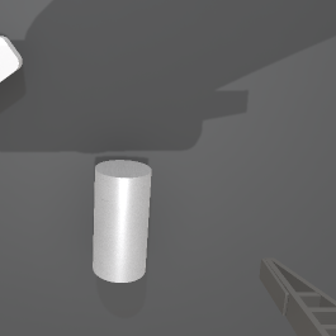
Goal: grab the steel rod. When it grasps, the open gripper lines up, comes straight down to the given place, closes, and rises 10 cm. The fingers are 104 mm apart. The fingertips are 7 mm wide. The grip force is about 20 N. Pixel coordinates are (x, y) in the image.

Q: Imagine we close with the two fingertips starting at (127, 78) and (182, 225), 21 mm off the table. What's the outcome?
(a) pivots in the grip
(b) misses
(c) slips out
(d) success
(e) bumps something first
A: b
